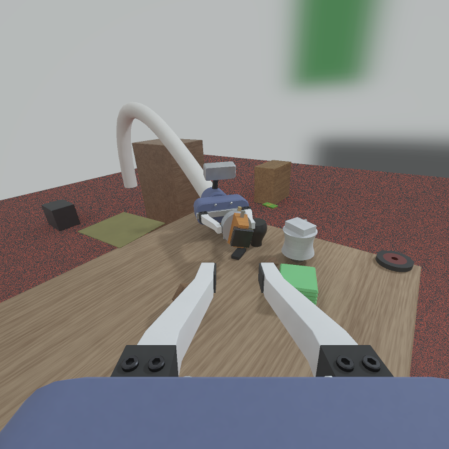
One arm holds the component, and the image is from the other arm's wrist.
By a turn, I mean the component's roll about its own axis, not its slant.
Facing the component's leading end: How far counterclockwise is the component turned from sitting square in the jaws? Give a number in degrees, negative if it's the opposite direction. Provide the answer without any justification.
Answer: -12
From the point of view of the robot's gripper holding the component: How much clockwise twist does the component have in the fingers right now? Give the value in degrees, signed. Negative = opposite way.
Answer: -12
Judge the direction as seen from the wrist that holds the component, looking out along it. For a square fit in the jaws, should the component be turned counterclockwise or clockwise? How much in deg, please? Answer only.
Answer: 12° clockwise
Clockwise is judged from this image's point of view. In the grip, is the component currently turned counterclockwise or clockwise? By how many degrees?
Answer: 12° clockwise
